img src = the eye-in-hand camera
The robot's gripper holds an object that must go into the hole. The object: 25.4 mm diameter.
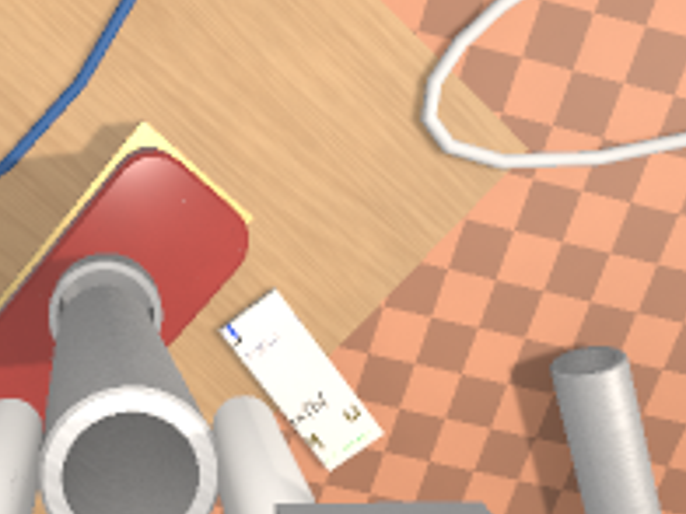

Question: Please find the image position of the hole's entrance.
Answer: (105, 317)
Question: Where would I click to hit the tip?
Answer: (104, 332)
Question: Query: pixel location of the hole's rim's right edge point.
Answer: (153, 317)
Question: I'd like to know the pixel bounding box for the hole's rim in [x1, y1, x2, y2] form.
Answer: [56, 269, 153, 363]
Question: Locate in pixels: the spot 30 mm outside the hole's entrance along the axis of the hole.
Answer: (102, 347)
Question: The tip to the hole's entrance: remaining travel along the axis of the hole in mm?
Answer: Unclear when looking along the axis: roughly 0 to 14 mm. A look from the side would settle it.
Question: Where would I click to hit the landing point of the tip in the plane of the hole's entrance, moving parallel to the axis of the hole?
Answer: (105, 324)
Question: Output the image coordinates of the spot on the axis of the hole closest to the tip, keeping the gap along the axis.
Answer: (104, 325)
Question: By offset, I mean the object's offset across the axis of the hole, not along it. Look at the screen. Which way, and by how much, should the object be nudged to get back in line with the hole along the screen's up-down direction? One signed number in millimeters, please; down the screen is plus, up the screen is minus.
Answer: -2 mm
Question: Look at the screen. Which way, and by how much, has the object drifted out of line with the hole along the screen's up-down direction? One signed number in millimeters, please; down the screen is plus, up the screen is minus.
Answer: +2 mm
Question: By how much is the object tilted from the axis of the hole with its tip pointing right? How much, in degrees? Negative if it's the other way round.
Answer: -3
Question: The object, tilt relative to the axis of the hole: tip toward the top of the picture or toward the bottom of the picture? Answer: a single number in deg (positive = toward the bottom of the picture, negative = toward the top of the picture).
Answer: 4
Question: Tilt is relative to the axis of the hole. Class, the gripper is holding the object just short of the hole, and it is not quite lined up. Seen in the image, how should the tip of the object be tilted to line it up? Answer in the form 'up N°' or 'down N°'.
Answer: up 4°
